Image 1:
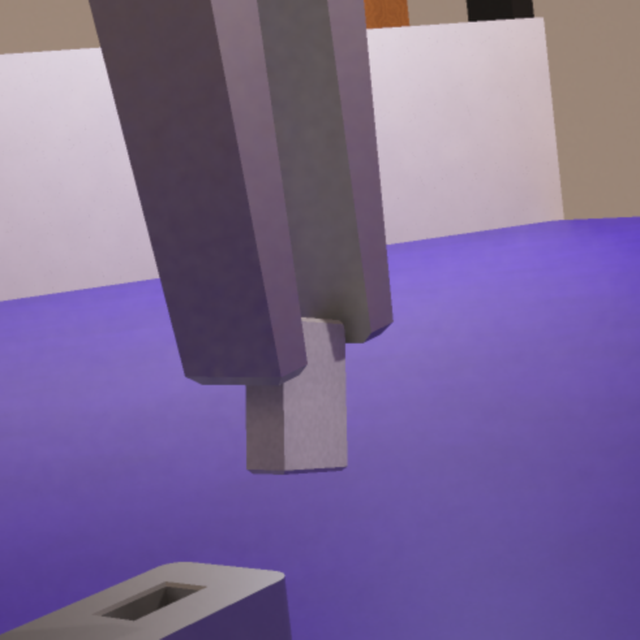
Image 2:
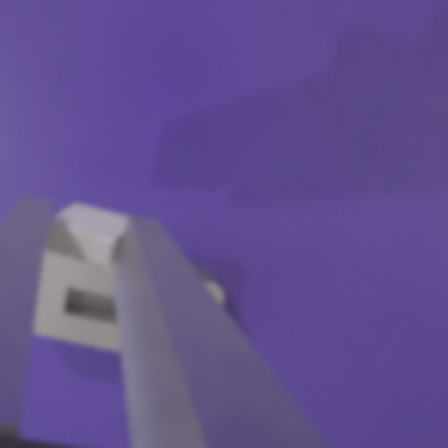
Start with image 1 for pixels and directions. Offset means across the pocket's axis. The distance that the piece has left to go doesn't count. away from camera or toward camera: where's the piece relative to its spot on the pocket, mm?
toward camera, 16.5 mm
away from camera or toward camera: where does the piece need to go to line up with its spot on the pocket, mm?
away from camera, 16.5 mm
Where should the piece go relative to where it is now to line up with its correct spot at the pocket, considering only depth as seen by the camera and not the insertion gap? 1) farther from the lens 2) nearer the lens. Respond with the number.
1
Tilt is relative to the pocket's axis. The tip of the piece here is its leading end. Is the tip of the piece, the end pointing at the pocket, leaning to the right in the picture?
No
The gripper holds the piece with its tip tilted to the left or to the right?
The tip is tilted to the left.
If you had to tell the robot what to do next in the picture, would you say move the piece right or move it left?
I'd say move it left.
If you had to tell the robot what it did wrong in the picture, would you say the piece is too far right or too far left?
I'd say it's too far right.
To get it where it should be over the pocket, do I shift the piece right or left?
left
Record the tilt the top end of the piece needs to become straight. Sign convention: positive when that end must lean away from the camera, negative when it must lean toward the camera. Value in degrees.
-9°
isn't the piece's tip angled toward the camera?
yes
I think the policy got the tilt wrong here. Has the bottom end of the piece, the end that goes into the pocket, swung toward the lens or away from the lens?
toward
